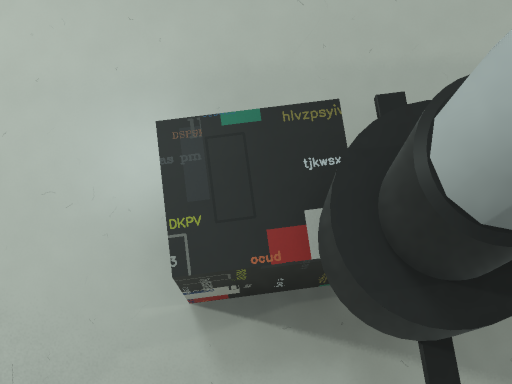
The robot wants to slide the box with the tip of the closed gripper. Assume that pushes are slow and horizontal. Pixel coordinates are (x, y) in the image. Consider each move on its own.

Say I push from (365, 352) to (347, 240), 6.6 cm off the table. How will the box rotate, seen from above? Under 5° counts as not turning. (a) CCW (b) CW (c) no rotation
a

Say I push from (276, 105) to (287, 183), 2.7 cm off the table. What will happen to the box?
It slides, and turns clockwise by about 15° (seen from above).

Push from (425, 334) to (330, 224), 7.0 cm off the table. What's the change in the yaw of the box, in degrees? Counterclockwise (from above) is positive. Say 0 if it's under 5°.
21
